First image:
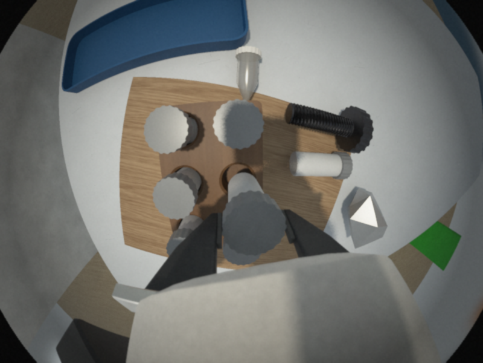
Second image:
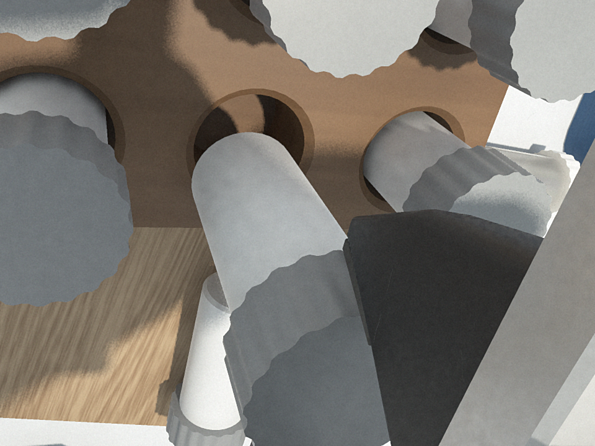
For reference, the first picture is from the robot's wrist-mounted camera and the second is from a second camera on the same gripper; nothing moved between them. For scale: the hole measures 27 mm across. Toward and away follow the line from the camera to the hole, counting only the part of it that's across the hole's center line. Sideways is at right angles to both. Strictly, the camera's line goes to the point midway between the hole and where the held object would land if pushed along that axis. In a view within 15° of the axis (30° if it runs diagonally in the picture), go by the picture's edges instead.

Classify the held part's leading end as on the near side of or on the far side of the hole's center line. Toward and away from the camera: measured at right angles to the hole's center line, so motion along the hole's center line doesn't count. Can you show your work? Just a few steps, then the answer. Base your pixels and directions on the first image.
The first image: tip at (243, 186), hole at (237, 180)
The second image: tip at (243, 179), hole at (252, 152)
Let g be the gap along the axis, d the offset away from the first image's camera, and s the offset to the right in the first image
s ≈ 3.0 mm
In the first image it looks 5.5 mm out along the axis: 0.28 g + 0.96 d - 0.04 s = 5.5
In the second image it looks 4.2 mm out along the axis: 0.48 g - 0.38 d + 0.79 s = 4.2
Solving: g = 6.9 mm, d = 3.9 mm
Final answer: far side
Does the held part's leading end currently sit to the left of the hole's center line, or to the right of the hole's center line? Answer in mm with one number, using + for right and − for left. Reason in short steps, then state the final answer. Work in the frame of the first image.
Tip at (243, 186), hole at (237, 180)
Gap along the axis ≈ 6.8 mm
Pushed straight in, it lands at (242, 184)
Its miss has a component of 3.7 px right
Scale that way ≈ 1.21 px/mm
Offset = 3.7 / 1.21 = 3.1 mm
Final answer: +3.1
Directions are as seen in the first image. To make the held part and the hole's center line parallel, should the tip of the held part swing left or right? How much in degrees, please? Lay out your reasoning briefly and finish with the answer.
Tip at (243, 186)
50 mm back along its center line: (251, 216)
If it were straight, that would be at (251, 216)
The difference has a component of 0.0 px right
At about 1.93 px/mm, that's 0.0 / 1.93 = 0.0 mm
Its rear end leans asin(0.0 / 50) = 0° that way
Final answer: 0 degrees
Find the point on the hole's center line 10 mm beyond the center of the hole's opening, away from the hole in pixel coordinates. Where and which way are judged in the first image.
(238, 184)
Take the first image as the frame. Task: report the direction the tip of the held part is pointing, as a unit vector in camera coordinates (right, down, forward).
[-0.07, -0.28, 0.96]
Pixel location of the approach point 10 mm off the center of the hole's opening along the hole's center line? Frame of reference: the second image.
(263, 171)
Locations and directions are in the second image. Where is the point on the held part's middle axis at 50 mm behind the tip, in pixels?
(316, 328)
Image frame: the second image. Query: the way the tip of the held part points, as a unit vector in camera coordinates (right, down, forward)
[-0.30, -0.52, 0.80]
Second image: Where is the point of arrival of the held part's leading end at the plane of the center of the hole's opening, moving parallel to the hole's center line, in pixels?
(237, 166)
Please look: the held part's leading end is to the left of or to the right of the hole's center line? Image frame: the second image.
left
